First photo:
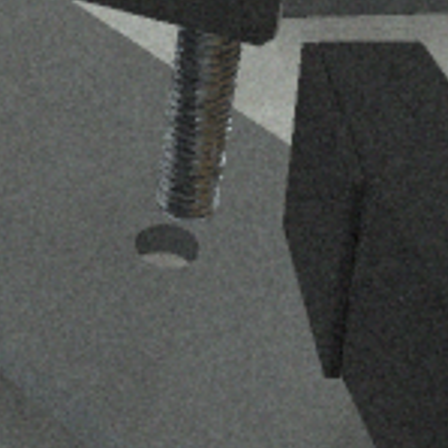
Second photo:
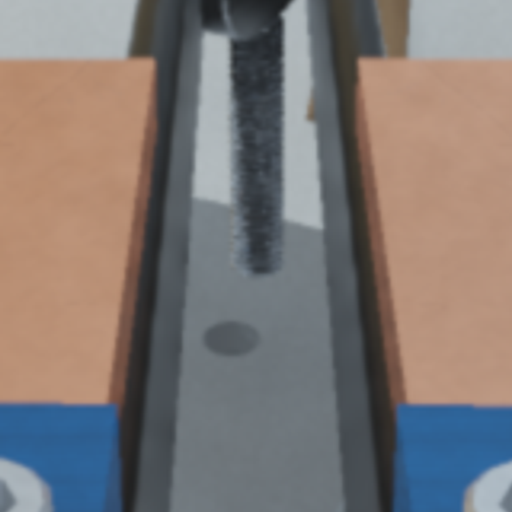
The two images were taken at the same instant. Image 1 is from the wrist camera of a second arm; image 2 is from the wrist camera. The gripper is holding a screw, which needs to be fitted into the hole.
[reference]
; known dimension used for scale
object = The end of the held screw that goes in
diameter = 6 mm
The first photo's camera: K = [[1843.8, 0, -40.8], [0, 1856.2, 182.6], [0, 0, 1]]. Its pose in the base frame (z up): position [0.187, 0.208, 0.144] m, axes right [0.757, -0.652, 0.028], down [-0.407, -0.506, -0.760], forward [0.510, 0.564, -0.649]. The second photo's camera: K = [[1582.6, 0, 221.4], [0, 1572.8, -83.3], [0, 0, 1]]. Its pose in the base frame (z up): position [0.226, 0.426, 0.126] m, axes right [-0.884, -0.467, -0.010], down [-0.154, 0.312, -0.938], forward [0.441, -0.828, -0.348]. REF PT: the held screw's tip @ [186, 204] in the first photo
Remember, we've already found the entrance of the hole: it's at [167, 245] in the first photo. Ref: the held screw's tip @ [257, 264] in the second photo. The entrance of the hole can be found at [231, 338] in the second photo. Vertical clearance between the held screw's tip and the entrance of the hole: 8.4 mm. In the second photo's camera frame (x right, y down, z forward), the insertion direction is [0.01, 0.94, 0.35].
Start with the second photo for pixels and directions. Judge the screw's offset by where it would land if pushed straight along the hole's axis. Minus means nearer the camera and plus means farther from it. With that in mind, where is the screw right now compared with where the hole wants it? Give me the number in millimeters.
+1.9 mm

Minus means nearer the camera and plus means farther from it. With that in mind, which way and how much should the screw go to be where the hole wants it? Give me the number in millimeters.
-1.9 mm

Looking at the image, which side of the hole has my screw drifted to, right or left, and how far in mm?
Right, 2.9 mm

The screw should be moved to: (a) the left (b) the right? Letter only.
a
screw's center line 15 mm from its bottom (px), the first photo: [204, 78]
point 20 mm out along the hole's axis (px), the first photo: [189, 85]
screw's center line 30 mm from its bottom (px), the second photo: [256, 16]
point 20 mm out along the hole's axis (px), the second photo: [230, 180]
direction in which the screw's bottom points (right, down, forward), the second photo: [0.01, 0.94, 0.35]
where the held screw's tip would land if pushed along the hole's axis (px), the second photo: [257, 328]
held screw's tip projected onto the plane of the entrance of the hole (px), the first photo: [176, 269]

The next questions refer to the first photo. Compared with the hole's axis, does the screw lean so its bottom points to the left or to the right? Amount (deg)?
0.0°

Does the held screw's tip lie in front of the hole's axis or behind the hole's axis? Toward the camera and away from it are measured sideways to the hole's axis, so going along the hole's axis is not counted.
in front

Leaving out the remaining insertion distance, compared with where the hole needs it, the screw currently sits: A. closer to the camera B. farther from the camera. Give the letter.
A
